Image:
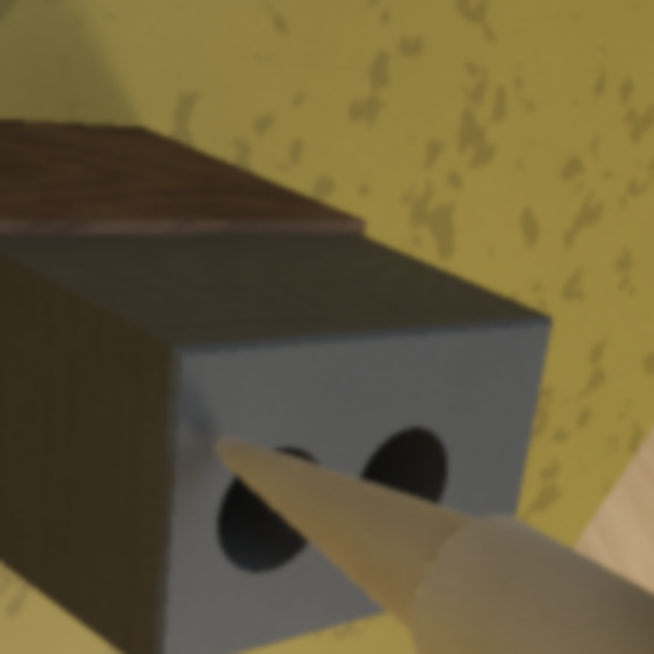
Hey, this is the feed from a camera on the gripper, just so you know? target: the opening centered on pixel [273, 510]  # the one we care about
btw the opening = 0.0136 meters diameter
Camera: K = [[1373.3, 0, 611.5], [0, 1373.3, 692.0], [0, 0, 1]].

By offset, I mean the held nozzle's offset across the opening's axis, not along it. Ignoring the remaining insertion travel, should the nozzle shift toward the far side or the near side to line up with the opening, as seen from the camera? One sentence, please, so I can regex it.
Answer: It should shift toward the far side.
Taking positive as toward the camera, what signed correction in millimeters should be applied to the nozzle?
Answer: -11 mm
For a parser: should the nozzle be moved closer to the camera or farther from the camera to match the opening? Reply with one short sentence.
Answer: It should be moved farther from the camera.
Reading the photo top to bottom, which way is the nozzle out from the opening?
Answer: Toward the top
